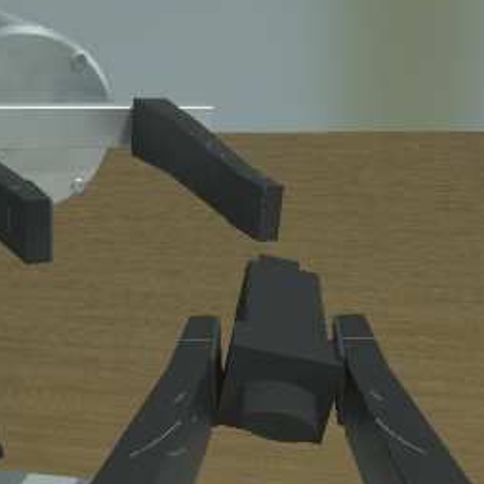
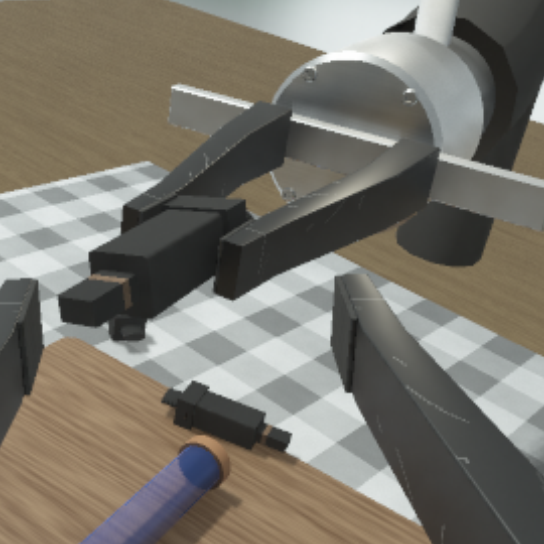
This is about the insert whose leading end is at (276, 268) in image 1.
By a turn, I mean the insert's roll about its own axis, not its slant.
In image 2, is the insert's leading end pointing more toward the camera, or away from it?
toward
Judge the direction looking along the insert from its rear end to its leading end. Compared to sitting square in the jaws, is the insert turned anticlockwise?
no
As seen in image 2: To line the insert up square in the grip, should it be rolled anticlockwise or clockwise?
clockwise
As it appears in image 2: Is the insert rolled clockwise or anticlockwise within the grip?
anticlockwise
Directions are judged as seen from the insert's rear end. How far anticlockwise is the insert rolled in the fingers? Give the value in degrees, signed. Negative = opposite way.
-14
